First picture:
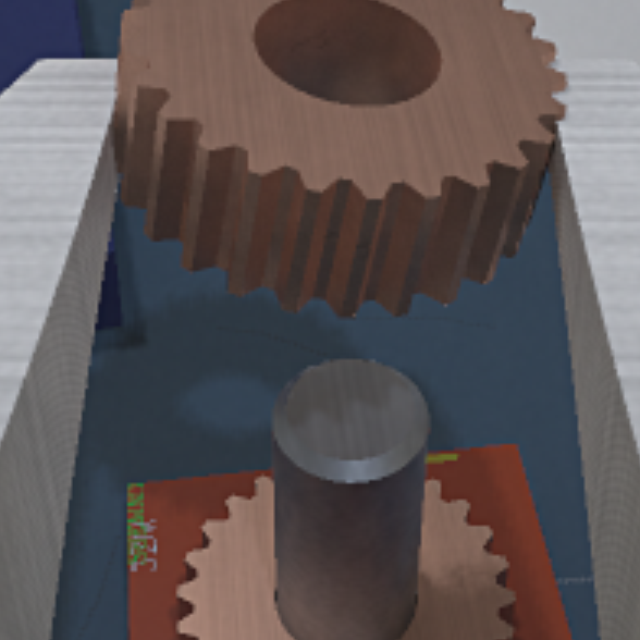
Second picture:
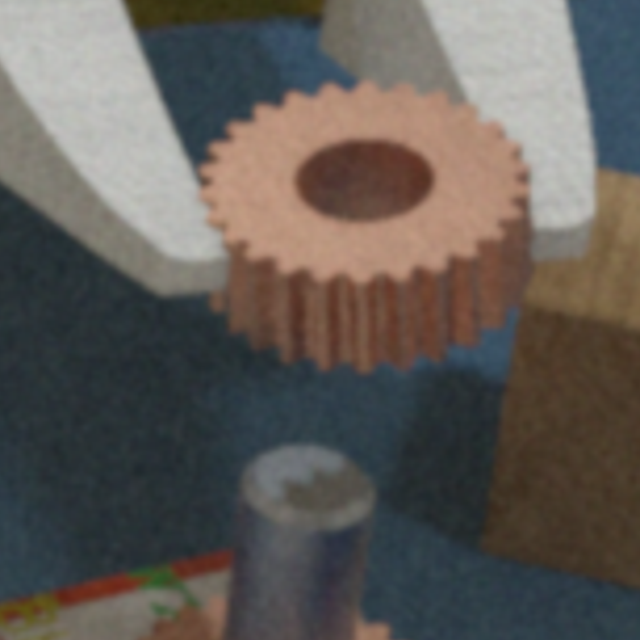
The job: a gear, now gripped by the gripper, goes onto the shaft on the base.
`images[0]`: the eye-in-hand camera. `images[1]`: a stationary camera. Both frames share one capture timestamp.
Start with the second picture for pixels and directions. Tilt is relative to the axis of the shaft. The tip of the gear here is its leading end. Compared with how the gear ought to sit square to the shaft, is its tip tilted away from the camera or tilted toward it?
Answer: Away from the camera

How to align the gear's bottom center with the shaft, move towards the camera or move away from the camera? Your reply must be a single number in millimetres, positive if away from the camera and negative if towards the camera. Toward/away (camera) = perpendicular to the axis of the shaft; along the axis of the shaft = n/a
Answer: 0

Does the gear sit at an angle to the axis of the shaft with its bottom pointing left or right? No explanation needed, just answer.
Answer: right
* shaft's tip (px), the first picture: [350, 407]
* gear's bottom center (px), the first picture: [324, 160]
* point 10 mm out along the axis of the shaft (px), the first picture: [352, 326]
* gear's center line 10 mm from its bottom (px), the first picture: [346, 56]
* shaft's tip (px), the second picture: [309, 478]
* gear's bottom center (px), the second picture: [367, 269]
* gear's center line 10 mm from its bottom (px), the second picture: [364, 187]
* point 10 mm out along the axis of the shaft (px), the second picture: [320, 397]
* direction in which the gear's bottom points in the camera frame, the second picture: [0.05, 0.81, 0.58]
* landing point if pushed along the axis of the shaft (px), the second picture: [338, 485]
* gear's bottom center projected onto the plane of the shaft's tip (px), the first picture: [322, 392]

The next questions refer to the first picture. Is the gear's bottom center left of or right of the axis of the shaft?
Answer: left
